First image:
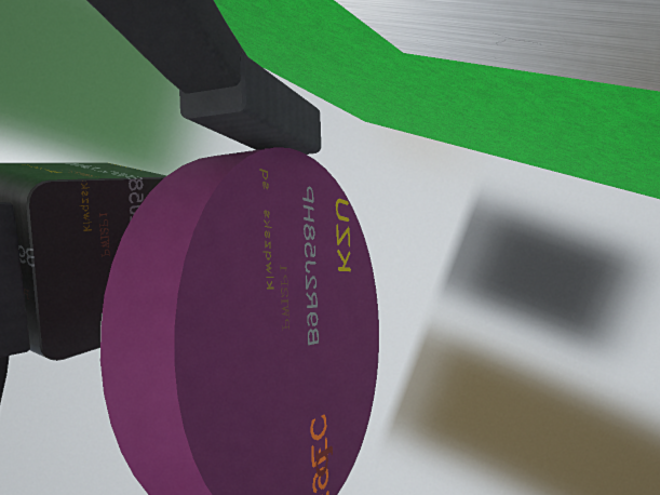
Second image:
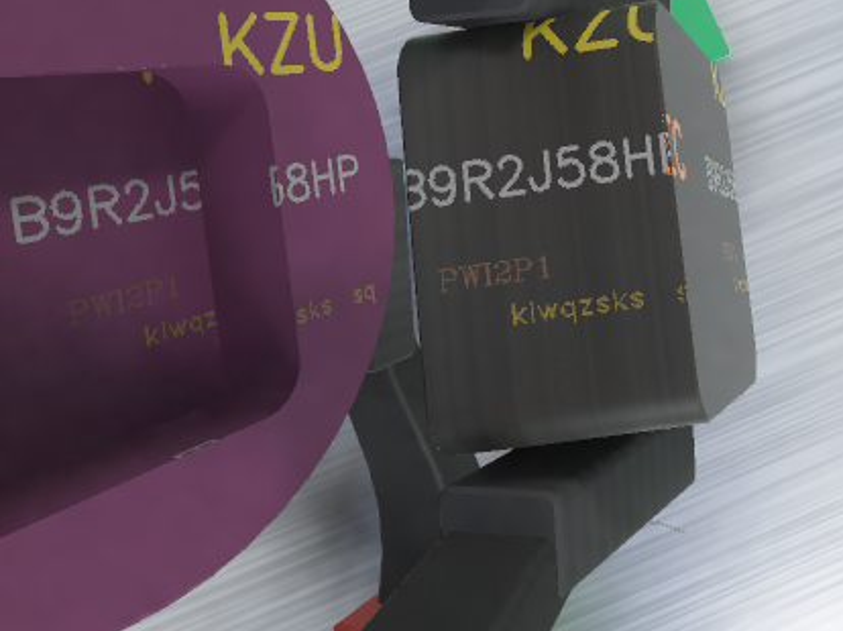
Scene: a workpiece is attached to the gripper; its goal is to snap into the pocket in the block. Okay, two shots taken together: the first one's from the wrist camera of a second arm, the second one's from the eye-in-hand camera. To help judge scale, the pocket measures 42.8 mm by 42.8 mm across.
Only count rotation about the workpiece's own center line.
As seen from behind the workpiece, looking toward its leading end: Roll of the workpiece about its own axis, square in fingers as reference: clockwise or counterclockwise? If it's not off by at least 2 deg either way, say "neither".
Clockwise

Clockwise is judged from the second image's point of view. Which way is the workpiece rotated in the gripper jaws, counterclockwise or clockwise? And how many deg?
8 deg clockwise

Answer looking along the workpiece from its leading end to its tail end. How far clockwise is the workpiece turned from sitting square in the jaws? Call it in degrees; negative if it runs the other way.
-8

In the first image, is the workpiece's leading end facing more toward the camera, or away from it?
Toward

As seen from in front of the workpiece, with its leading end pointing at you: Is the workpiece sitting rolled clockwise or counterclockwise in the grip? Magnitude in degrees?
8 deg counterclockwise
